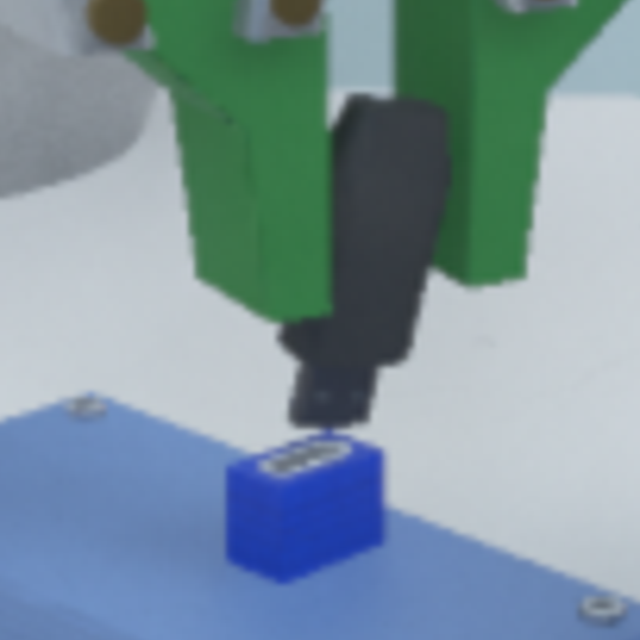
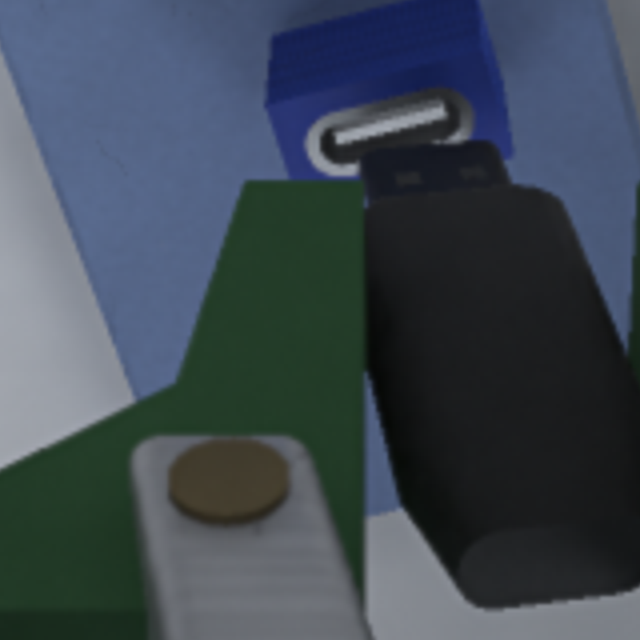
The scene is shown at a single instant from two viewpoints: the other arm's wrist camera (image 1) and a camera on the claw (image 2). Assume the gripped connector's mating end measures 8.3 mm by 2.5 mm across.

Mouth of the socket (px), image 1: x=305, y=457
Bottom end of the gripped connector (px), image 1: x=327, y=422
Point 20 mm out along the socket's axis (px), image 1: x=303, y=246
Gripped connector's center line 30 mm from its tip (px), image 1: x=397, y=107
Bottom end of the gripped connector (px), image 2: x=428, y=159
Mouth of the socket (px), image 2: x=390, y=132
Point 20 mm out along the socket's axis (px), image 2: x=395, y=325
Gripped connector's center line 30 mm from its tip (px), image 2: x=559, y=558
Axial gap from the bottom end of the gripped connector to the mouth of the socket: 0.30 cm
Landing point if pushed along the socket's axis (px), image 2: x=426, y=133
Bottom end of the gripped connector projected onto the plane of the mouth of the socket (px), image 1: x=327, y=453

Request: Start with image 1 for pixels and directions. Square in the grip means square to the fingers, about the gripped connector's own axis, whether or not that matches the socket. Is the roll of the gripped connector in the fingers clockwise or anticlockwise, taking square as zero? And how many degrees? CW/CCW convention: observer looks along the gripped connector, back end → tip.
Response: Clockwise, 1 degree

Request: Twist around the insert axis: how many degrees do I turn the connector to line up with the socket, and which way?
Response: 16°, counterclockwise

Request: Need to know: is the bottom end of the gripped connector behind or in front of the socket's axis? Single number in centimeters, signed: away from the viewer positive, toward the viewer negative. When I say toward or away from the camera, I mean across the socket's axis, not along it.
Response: +0.09

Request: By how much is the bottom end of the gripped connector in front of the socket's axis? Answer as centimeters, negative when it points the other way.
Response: -0.09

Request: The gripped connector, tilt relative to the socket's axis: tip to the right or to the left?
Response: Left

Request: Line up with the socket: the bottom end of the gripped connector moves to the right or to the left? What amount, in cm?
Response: Left, 0.19 cm

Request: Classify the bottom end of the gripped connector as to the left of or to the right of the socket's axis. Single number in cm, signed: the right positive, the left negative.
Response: +0.19

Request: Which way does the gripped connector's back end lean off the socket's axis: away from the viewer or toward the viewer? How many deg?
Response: Toward, 2 degrees

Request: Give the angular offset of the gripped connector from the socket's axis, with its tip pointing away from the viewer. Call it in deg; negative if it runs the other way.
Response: +2
